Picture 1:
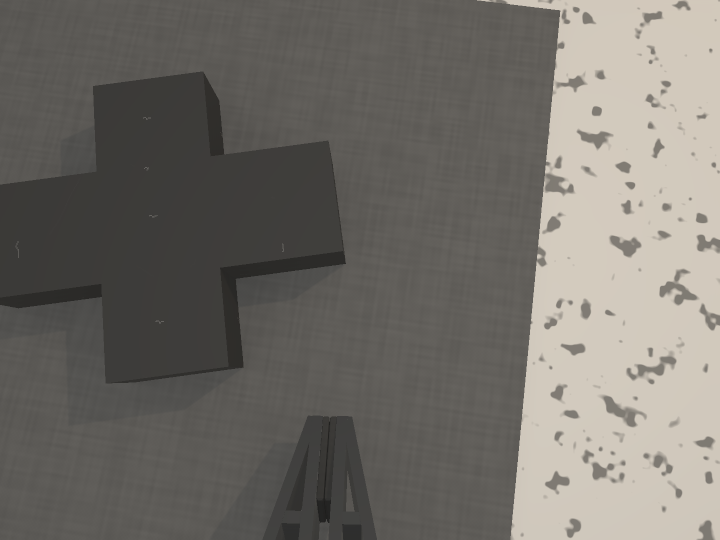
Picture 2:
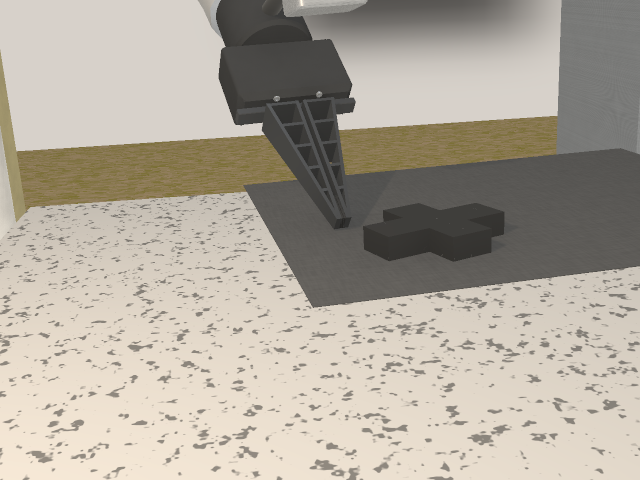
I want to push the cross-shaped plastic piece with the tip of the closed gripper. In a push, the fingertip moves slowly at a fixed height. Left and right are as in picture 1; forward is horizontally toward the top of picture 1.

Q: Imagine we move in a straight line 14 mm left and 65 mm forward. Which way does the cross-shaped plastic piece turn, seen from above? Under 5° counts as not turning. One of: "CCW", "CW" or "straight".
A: CCW

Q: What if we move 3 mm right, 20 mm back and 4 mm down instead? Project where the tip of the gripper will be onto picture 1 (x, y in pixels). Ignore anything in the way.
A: (343, 507)

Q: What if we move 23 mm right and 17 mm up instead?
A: (429, 436)
